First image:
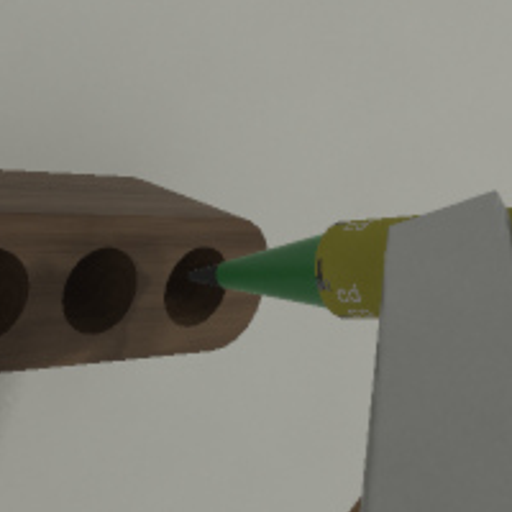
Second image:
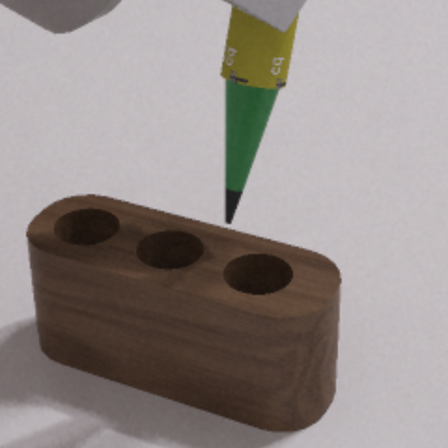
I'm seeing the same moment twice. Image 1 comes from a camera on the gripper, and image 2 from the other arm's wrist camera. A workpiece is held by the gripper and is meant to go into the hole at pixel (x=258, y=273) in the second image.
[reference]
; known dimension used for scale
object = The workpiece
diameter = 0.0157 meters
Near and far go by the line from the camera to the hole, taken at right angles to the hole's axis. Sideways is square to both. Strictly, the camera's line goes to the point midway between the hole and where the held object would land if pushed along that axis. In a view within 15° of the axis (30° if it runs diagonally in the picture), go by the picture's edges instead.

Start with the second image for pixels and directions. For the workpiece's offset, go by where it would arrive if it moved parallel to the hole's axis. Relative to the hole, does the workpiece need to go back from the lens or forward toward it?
Forward toward the lens, 9.3 mm.
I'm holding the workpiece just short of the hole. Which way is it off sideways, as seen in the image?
Left.
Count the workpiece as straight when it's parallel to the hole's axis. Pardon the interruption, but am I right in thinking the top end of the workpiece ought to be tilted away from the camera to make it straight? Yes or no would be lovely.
No
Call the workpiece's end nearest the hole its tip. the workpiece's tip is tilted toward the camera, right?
yes
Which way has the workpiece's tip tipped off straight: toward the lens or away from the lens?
Toward the lens, by 17°.
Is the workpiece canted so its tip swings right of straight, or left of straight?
Left
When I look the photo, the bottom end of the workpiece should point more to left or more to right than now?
right
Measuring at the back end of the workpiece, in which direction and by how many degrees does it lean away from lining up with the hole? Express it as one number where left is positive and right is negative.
-10°
